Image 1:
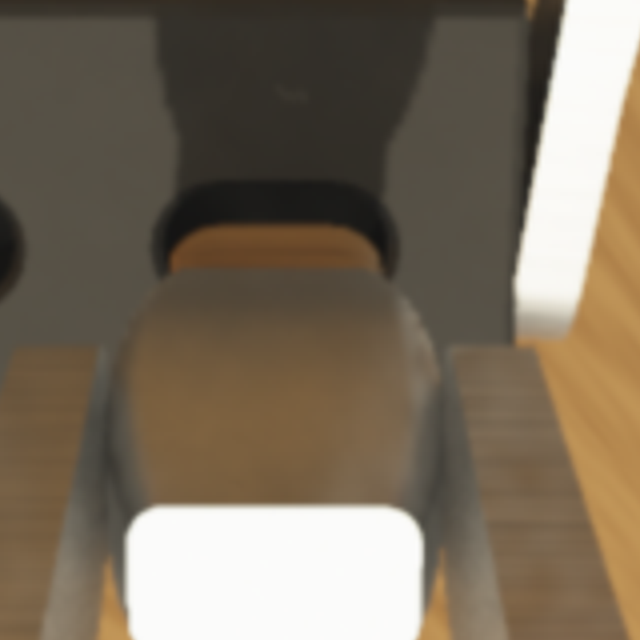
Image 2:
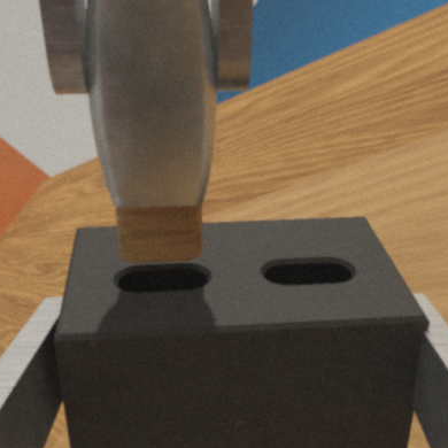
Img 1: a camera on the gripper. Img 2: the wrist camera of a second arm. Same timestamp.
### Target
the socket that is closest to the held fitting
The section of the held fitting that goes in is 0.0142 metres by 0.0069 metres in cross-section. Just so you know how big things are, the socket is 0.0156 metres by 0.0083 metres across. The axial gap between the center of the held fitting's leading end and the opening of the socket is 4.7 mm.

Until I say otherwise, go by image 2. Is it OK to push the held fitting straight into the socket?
Yes. It's lined up and straight, so guide it straight in.
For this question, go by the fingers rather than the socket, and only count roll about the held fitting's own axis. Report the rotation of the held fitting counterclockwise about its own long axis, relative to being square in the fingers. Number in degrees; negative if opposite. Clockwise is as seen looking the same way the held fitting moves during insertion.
0
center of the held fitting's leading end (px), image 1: (275, 272)
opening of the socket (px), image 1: (275, 248)
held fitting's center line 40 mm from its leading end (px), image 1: (274, 537)
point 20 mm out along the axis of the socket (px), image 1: (275, 358)
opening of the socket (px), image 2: (162, 277)
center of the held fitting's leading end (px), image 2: (161, 253)
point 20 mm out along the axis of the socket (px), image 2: (156, 168)
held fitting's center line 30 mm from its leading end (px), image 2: (152, 74)
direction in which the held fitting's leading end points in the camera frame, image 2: [-0.01, 0.86, 0.52]
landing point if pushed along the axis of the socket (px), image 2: (162, 277)
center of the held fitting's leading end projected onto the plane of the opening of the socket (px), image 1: (275, 248)
